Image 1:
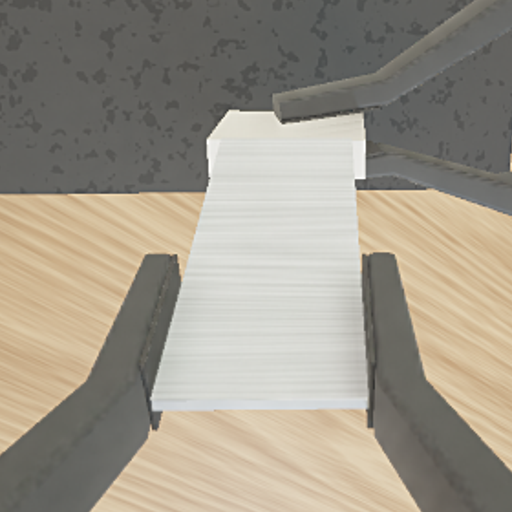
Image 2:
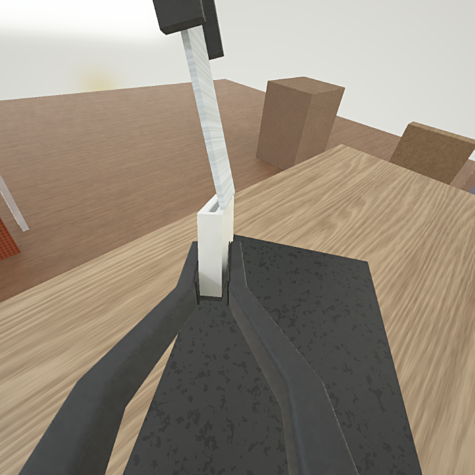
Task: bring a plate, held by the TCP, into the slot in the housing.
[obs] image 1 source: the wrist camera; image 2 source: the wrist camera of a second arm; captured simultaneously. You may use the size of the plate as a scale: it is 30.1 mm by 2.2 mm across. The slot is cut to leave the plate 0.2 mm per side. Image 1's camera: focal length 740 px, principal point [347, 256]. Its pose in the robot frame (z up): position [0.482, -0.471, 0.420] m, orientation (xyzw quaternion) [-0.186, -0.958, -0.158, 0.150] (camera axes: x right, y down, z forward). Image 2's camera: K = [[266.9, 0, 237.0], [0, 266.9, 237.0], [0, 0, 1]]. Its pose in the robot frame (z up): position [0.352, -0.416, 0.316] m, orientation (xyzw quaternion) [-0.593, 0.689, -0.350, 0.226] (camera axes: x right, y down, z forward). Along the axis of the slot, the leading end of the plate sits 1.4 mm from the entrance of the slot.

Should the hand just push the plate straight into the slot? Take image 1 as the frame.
No. Tilt the plate's tail end 12 deg up in the image, pivoting on its tip. Move the plate 4.5 mm down in the image. Then slide it straight in.
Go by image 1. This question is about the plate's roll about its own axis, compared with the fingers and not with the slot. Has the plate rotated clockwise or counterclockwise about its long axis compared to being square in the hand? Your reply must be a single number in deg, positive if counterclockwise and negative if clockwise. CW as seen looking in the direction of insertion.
0
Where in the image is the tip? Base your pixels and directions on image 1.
[286, 142]
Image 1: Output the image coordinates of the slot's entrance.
[286, 159]
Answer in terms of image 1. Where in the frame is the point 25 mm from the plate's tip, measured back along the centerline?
[281, 196]
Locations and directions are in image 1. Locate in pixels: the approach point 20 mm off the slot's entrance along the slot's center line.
[279, 184]
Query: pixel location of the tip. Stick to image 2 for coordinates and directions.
[228, 200]
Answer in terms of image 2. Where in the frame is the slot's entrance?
[218, 203]
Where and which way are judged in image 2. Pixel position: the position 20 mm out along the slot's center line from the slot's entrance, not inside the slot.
[218, 153]
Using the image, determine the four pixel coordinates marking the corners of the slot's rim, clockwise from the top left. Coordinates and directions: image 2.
[220, 195], [226, 196], [214, 212], [207, 211]
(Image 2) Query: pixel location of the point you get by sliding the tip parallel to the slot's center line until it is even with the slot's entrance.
[228, 203]
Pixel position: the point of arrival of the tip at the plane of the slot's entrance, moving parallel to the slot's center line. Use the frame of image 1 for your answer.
[287, 140]
